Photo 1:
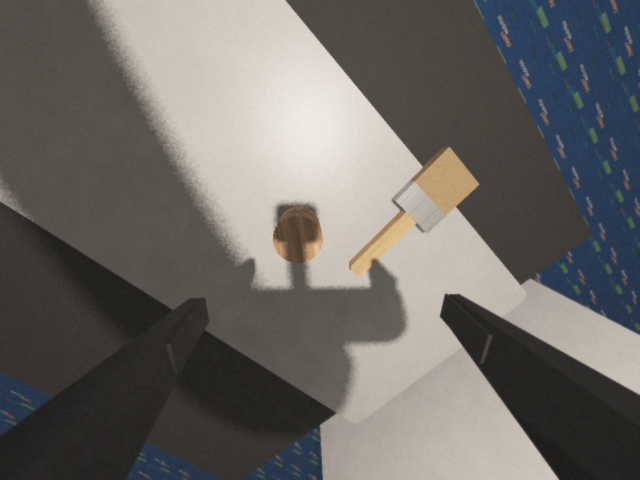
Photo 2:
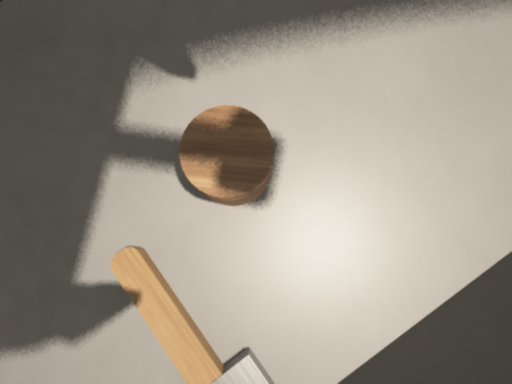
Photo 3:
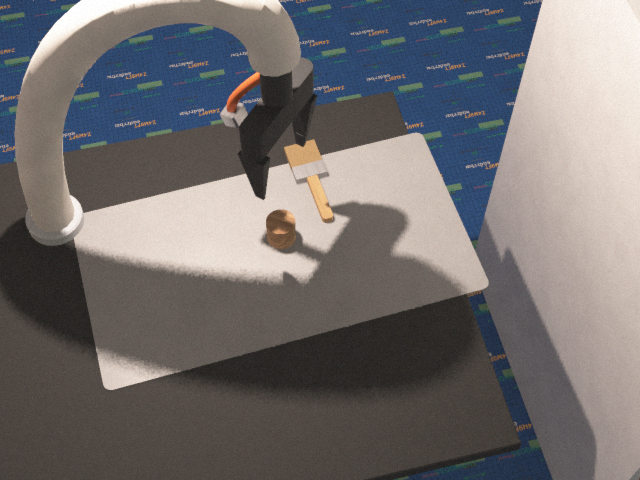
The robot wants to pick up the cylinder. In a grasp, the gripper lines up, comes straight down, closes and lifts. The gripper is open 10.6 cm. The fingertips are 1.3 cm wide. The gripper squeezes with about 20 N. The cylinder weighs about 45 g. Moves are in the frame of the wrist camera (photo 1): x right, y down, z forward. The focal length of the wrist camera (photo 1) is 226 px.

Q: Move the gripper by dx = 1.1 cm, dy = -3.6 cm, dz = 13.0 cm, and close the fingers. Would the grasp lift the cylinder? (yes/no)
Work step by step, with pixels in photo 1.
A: Open fingertips: (281, 234) and (384, 234)
Their height above the table: 2.2 cm
Way in: a finger hits the cylinder at (278, 235).
Answer: no
